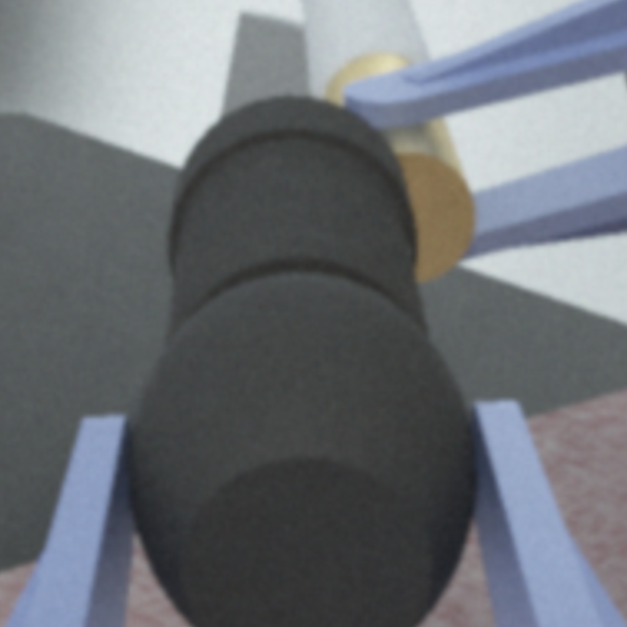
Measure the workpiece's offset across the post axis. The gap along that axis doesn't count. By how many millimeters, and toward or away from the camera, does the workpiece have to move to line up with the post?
5.8 mm away from the camera.

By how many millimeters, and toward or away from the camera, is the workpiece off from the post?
5.8 mm toward the camera.

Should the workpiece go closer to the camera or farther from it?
Farther

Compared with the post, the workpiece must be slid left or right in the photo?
Right
